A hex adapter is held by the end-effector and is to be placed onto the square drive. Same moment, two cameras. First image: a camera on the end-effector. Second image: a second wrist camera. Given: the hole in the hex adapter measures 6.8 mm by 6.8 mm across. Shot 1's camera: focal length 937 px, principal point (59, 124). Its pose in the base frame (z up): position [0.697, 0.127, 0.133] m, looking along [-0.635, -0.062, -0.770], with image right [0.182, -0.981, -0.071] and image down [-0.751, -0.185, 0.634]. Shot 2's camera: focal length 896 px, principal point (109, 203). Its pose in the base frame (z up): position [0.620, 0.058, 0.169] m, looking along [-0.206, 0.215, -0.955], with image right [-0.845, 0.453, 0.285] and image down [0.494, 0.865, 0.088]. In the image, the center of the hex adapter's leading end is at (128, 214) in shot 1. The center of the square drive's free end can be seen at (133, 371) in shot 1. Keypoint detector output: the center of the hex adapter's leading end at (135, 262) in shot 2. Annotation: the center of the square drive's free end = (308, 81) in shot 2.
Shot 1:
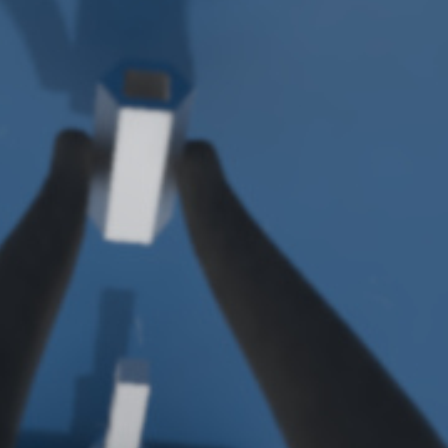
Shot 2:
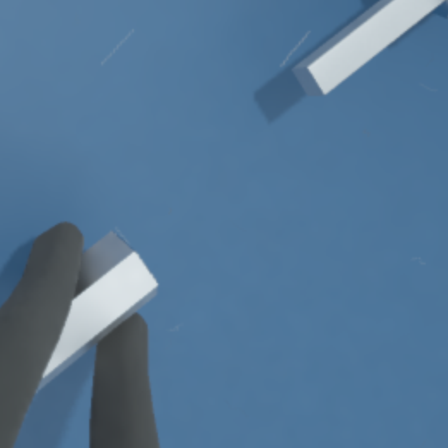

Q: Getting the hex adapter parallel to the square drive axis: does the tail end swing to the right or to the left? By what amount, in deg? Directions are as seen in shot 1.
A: 0 degrees

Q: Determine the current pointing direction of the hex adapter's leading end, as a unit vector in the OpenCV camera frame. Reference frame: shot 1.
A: [-0.05, 0.76, 0.64]

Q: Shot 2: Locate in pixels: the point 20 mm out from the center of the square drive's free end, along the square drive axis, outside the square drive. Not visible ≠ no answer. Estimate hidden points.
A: (227, 145)

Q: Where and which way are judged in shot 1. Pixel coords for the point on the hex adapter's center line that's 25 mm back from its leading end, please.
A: (144, 97)

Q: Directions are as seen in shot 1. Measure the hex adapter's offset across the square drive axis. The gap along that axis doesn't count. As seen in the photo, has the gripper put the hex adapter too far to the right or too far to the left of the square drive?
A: It has put it too far to the left.

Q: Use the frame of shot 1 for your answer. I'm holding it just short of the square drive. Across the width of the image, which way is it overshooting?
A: To the left.

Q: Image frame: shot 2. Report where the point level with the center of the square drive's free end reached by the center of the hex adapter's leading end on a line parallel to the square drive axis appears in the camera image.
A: (331, 106)

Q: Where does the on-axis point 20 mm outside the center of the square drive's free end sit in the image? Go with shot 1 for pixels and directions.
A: (144, 307)

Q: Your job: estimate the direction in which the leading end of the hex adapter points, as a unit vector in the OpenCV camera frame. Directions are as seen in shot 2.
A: [0.78, -0.60, 0.19]

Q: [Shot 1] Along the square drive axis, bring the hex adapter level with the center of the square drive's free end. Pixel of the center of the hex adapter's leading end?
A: (105, 381)

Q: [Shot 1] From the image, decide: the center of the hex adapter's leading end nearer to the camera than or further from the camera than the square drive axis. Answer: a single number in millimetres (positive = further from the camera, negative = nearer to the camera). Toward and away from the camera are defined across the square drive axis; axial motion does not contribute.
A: -3.4

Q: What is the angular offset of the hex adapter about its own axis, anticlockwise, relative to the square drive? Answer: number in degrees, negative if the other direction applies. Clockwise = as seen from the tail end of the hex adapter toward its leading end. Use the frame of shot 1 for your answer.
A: 0

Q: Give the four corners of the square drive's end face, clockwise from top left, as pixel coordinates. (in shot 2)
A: (291, 68), (307, 66), (325, 95), (308, 96)

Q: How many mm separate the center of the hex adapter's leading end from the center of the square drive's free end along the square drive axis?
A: 46.7 mm
